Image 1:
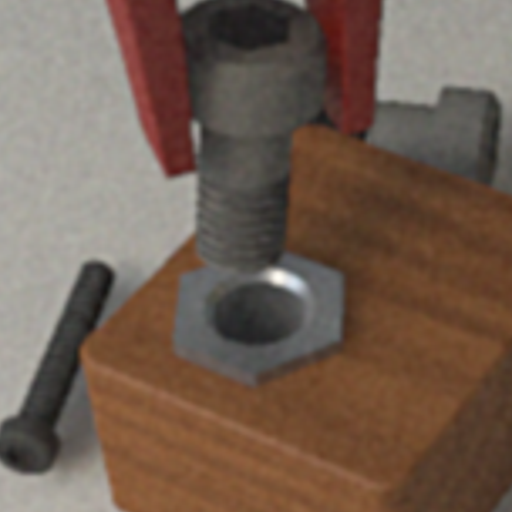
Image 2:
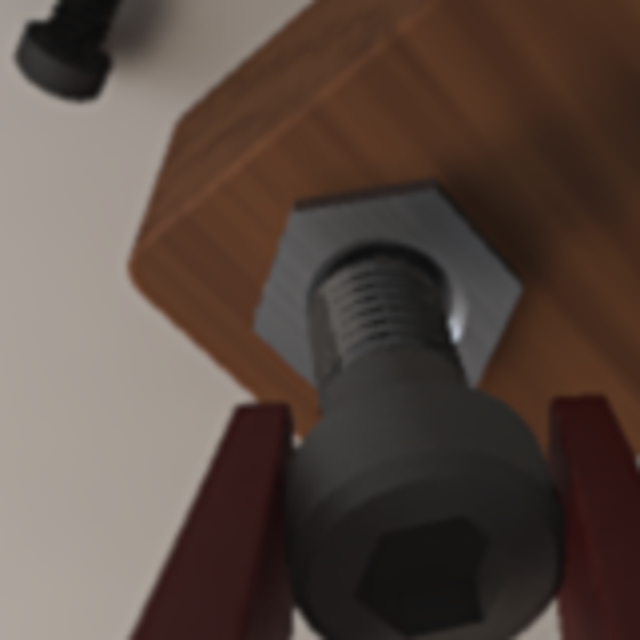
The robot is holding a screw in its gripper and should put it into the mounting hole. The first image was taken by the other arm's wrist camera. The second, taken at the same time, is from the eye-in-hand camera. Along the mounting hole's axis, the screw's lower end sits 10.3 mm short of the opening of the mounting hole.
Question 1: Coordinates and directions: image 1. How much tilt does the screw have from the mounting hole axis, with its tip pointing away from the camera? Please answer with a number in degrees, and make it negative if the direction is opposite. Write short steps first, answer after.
If it were straight, the screw would be seen about 48° from end-on
It's seen about 51° from end-on
Its rear end leans 51 - 48 = 3° away from the camera, so its tip points toward the camera
=> -3
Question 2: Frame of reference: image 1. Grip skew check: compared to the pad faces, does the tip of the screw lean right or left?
Left
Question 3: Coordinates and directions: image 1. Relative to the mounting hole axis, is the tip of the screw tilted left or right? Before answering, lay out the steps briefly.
Tip at [240, 248]
30 mm back along its center line: [246, 104]
If it were straight, that would be at [225, 110]
The difference has a component of 22.0 px right
At about 6.2 px/mm, that's 22.0 / 6.2 = 3.5 mm
Its rear end leans asin(3.5 / 30) = 7° that way, so its tip points left
=> Left
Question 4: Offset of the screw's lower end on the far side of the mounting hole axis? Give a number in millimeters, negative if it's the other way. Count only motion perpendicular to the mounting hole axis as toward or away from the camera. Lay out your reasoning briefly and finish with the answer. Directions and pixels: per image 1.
Image 1: tip at [240, 248], mounting hole at [259, 307]
Image 2: tip at [376, 318], mounting hole at [386, 308]
Let g be the gap along the axis, d the offset away from image 1's camera, and s the offset to the right in image 1
s ≈ -2.0 mm
In image 1 it looks 10.6 mm out along the axis: 0.72 g + 0.69 d = 10.6
In image 2 it looks 1.0 mm out along the axis: 0.51 g - 0.85 d + 0.16 s = 1.0
Solving: g = 10.3 mm, d = 4.6 mm
=> 4.6
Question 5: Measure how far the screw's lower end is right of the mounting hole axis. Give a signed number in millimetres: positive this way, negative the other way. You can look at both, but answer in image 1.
-2.0
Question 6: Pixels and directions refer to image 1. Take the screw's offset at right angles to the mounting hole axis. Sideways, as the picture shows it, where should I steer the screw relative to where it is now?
Further right
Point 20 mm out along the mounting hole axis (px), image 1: [249, 221]
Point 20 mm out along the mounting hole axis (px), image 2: [385, 402]
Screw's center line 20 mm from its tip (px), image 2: [398, 417]
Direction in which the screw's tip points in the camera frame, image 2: [-0.14, -0.58, 0.80]
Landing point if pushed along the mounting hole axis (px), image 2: [377, 273]
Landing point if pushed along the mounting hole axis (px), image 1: [245, 290]
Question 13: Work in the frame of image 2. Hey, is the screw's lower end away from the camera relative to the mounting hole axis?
No
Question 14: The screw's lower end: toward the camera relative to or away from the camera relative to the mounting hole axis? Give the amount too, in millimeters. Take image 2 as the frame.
4.8 mm toward
